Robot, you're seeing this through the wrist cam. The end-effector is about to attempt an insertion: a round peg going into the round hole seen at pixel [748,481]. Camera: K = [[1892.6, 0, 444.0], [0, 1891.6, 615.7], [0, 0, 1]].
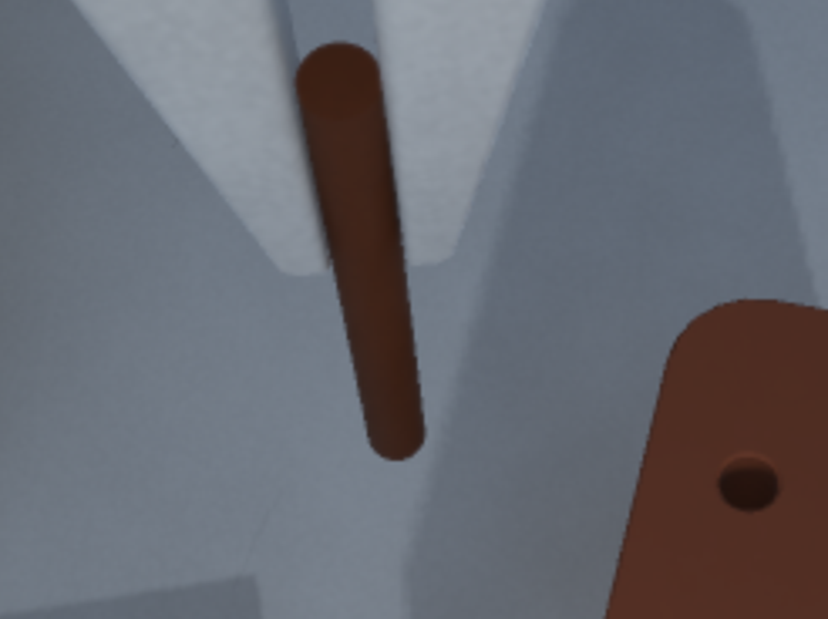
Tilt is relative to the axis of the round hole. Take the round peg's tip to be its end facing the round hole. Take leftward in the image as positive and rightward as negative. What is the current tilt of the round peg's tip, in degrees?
2°
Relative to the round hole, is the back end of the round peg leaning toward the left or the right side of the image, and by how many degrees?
Toward the right side, 2 degrees
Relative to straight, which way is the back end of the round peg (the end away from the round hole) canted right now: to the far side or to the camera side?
Camera side
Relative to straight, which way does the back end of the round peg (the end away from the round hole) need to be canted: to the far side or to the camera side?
Far side
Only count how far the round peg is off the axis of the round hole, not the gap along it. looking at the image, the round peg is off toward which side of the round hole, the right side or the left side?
the left side
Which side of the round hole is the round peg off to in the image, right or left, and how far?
Left, 26 mm
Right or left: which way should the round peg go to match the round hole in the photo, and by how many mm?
Right, 26 mm
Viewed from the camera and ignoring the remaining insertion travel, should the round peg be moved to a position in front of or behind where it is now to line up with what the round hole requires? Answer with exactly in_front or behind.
behind
